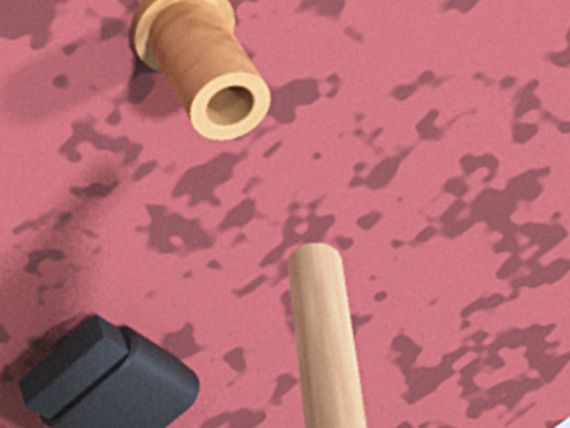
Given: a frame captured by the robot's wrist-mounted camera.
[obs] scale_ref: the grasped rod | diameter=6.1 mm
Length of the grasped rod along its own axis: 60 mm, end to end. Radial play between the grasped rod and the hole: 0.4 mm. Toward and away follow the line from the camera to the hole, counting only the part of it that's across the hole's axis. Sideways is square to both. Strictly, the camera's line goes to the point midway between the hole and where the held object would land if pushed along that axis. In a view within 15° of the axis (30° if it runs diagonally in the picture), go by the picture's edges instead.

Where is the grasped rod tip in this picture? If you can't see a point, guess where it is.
(313, 259)

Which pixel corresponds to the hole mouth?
(230, 106)

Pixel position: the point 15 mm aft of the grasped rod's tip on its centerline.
(324, 345)

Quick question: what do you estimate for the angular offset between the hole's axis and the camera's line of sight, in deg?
40°

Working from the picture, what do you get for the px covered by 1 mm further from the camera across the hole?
5.4

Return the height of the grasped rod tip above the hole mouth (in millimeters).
40.2 mm

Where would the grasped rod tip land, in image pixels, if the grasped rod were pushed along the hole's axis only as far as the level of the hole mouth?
(205, 77)

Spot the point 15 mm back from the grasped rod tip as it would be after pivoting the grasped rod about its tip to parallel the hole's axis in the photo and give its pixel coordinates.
(365, 345)

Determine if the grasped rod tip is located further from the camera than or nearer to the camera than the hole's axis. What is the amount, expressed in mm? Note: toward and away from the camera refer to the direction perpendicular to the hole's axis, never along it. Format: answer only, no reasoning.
Nearer, 6.8 mm

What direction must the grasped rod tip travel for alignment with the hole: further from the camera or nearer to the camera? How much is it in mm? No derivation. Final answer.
Further, 6.8 mm
